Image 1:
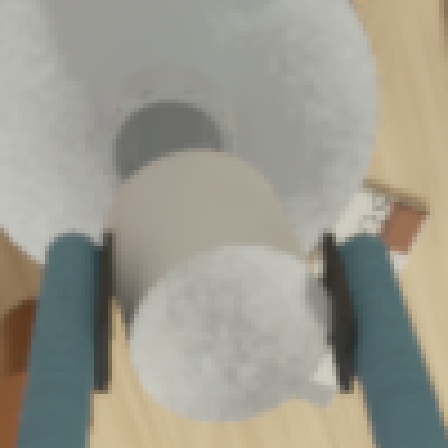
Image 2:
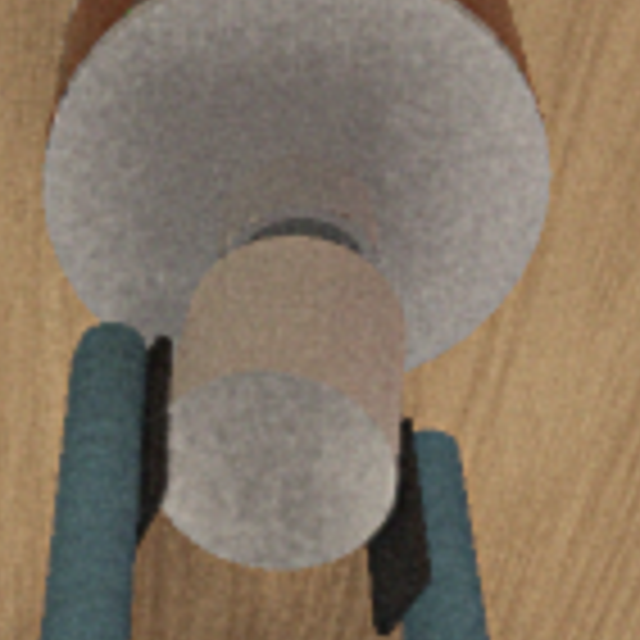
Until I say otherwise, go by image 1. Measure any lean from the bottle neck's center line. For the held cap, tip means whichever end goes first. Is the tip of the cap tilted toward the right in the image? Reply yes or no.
no

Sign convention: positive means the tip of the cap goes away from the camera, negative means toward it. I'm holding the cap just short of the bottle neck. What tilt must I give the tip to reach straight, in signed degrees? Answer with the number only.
3

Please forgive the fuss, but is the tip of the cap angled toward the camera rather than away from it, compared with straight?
Yes

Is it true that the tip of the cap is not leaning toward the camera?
No

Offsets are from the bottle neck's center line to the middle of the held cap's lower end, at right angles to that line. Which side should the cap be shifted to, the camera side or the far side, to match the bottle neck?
The camera side, 4.2 mm.

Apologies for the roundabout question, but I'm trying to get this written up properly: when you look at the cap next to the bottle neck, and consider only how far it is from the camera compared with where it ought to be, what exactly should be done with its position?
Move it closer to the camera

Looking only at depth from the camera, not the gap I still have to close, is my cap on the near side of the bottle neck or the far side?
It's on the far side.

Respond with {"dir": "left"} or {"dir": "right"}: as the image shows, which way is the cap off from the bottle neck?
{"dir": "right"}

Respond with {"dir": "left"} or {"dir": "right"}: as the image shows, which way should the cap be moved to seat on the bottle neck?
{"dir": "left"}
